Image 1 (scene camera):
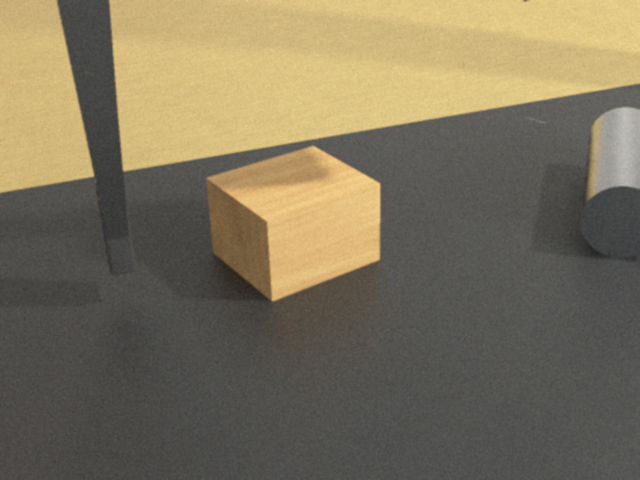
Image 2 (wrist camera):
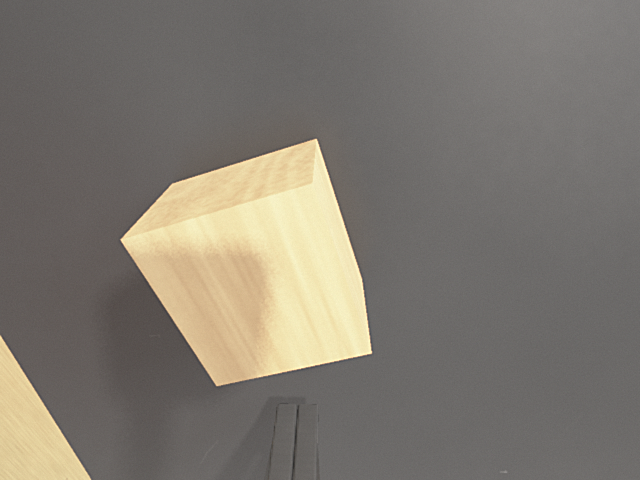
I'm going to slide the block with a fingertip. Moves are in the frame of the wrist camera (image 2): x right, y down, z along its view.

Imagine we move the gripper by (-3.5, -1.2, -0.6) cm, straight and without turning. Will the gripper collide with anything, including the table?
No
